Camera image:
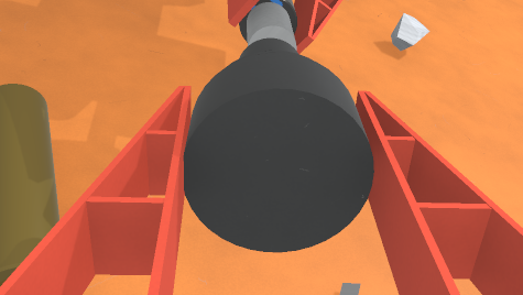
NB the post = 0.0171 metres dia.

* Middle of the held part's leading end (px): (269, 69)
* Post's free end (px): (272, 49)
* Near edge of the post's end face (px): (269, 26)
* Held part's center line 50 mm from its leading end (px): (275, 141)
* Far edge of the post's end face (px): (275, 71)
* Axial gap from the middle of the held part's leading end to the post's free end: 15 mm
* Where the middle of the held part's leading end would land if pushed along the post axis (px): (267, 52)
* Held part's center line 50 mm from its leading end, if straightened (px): (280, 147)

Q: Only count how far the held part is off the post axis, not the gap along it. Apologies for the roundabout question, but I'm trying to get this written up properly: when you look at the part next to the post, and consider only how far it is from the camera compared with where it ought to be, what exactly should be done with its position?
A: Move it closer to the camera

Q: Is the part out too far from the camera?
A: Yes

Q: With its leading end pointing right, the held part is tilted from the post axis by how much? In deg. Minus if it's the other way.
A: +1

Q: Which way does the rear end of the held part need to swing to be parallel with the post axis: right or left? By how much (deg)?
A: Right, 1°

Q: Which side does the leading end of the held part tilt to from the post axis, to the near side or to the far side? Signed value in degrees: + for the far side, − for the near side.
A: +2

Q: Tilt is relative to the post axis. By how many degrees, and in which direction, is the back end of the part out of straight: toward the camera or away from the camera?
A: 2°, toward the camera

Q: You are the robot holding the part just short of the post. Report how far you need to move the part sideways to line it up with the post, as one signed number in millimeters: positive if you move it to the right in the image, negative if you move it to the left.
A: +2 mm
